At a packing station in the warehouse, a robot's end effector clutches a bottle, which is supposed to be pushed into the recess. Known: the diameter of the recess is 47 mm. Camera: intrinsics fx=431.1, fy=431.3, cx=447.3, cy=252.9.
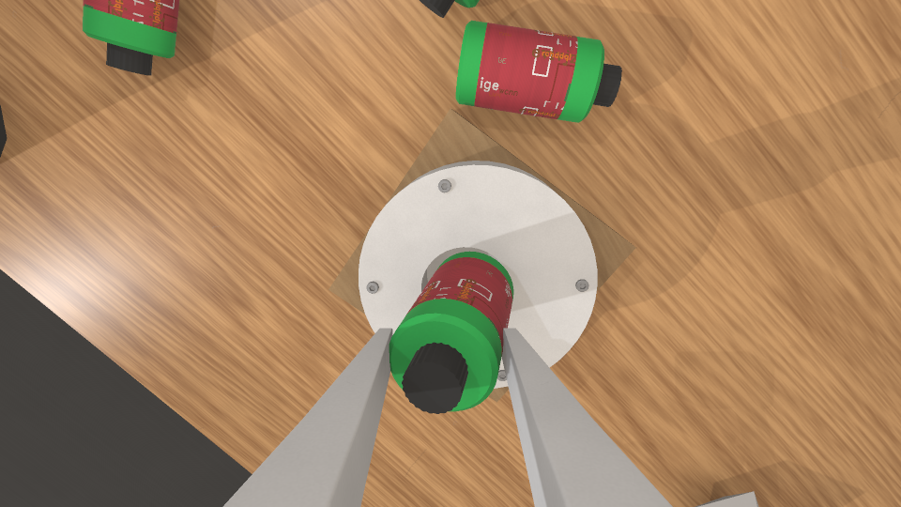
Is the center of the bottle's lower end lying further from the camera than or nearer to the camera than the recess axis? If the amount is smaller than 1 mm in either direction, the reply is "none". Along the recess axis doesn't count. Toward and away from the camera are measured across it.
Nearer
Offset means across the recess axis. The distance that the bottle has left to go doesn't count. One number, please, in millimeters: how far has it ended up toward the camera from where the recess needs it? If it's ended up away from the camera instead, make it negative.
+3.8 mm
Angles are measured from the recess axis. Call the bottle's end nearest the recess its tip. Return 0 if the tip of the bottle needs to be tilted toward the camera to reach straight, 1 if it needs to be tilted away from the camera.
1
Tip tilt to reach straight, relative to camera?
4° away from the camera.
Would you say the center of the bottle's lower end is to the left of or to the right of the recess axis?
Right
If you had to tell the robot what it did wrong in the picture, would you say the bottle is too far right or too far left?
I'd say it's too far right.
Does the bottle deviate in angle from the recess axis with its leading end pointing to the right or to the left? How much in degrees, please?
Right, 9 degrees
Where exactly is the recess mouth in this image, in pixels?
(465, 290)
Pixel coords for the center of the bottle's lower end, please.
(473, 288)
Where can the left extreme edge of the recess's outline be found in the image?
(421, 287)
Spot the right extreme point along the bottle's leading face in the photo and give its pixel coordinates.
(509, 293)
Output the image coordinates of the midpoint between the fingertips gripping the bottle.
(447, 342)
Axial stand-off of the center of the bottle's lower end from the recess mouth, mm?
6.3 mm
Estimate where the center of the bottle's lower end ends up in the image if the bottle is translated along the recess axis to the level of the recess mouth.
(473, 284)
